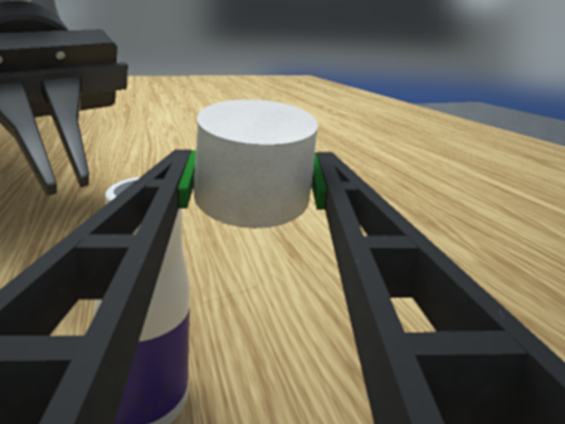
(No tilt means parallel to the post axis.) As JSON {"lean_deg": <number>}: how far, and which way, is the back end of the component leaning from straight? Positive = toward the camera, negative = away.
{"lean_deg": 9}
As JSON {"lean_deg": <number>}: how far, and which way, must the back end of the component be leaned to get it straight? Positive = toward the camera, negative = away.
{"lean_deg": -9}
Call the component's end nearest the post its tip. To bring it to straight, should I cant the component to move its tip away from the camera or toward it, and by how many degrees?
Tip toward the camera, 9°
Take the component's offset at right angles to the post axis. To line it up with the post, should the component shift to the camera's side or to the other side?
the other side
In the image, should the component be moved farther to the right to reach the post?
No
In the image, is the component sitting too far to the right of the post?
Yes
